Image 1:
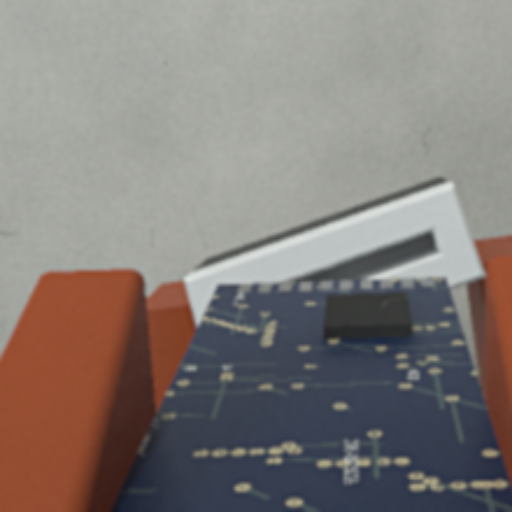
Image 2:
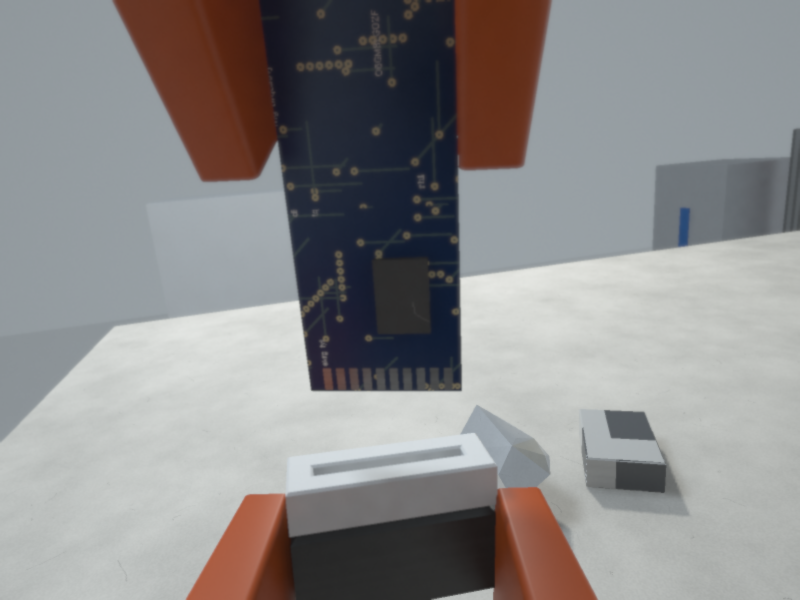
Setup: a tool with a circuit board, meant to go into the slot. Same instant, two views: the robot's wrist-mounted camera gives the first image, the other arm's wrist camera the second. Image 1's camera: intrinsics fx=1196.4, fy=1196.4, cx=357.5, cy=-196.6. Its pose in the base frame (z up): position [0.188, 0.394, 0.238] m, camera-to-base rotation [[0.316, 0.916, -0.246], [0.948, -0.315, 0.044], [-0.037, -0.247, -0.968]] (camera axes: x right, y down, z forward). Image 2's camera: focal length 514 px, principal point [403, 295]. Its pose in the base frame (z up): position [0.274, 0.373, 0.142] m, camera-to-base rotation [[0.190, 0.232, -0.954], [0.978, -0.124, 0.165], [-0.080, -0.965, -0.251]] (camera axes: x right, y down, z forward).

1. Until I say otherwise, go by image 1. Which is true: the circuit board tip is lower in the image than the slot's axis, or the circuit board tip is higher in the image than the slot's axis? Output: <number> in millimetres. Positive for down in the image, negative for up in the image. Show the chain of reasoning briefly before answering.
Tip at [332, 288], slot at [334, 278]
Gap along the axis ≈ 11.8 mm
Pushed straight in, it lands at [333, 274]
Its miss has a component of 3.6 px up in the image
Scale that way ≈ 9.73 px/mm
Offset = 3.6 / 9.73 = 0.4 mm
Final answer: -0.4
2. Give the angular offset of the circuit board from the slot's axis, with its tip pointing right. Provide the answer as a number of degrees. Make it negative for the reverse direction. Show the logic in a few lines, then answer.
Tip at [332, 288]
50 mm back along its center line: [315, 495]
If it were straight, that would be at [321, 394]
The difference has a component of 5.6 px left
At about 16.78 px/mm, that's 5.6 / 16.78 = 0.3 mm
Its rear end leans asin(0.3 / 50) = 0° that way
Final answer: 0
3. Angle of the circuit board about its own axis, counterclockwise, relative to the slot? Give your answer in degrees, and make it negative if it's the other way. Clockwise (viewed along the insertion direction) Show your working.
Across its tip, its midline runs from [218, 292] to [446, 284]
Matched to the slot, that would run from [223, 326] to [440, 250]
So it's rolled about 17° clockwise
Final answer: -17
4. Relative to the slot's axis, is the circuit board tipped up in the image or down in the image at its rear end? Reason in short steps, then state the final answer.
Tip at [332, 288]
50 mm back along its center line: [315, 495]
If it were straight, that would be at [321, 394]
The difference has a component of 101.5 px down in the image
At about 18.55 px/mm, that's 101.5 / 18.55 = 5.5 mm
Its rear end leans asin(5.5 / 50) = 6° that way, so its tip points up in the image
Final answer: Down
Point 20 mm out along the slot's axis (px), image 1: [332, 303]
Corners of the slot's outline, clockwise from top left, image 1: [228, 304], [432, 231], [440, 253], [234, 326]
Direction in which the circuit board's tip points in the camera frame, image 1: [0.00, 0.16, 0.99]
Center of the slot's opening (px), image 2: [389, 459]
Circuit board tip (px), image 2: [386, 389]
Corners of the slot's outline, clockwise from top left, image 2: [312, 466], [460, 446], [464, 453], [313, 474]
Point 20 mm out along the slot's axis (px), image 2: [384, 338]
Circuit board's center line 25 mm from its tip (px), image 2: [373, 226]
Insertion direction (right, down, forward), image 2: [0.03, 0.97, 0.24]
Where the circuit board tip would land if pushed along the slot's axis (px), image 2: [389, 458]
